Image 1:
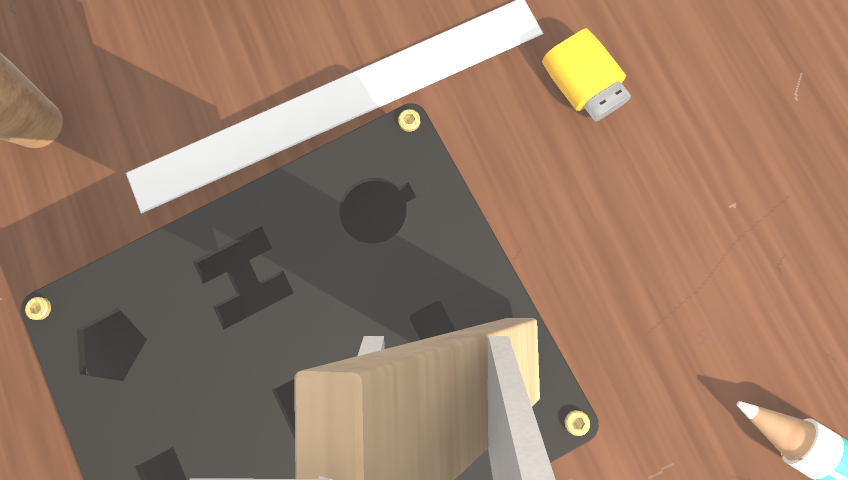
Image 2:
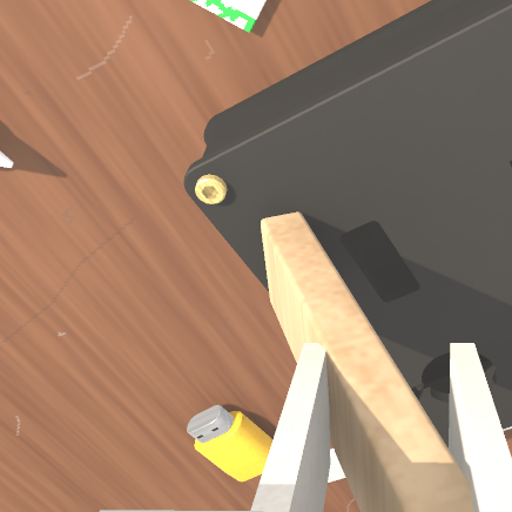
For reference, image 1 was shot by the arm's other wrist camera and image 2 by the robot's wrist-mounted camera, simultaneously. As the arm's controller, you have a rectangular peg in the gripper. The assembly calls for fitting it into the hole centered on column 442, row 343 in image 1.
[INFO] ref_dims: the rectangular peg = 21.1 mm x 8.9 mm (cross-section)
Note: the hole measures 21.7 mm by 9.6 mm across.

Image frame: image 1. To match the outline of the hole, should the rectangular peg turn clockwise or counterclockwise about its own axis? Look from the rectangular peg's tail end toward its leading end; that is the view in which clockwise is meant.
Counterclockwise
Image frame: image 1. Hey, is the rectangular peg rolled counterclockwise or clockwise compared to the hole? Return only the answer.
Clockwise
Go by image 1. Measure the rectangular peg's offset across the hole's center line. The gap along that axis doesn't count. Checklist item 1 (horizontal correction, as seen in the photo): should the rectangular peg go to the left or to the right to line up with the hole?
Left
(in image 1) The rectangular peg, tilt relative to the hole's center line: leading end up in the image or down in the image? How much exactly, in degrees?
7.1° up
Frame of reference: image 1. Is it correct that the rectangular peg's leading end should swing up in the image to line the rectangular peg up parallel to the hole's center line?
No
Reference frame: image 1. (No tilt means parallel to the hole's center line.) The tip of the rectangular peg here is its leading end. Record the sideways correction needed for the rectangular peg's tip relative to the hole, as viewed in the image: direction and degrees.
Left, 20.5°
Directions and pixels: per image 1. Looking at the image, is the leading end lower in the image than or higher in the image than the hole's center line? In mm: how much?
4 mm lower
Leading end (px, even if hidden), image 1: (521, 358)
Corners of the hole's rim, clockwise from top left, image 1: (408, 315), (439, 299), (478, 372), (446, 389)
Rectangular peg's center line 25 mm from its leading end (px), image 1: (495, 373)
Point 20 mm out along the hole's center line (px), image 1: (442, 341)
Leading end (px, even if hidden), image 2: (285, 257)
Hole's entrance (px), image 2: (380, 263)
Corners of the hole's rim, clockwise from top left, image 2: (337, 236), (376, 218), (422, 288), (384, 303)
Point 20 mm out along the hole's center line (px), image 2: (381, 326)
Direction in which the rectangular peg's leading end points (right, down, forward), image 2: [-0.35, -0.43, 0.83]
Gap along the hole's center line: 3 mm
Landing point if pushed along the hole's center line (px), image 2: (286, 250)
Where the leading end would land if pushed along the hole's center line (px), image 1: (520, 358)
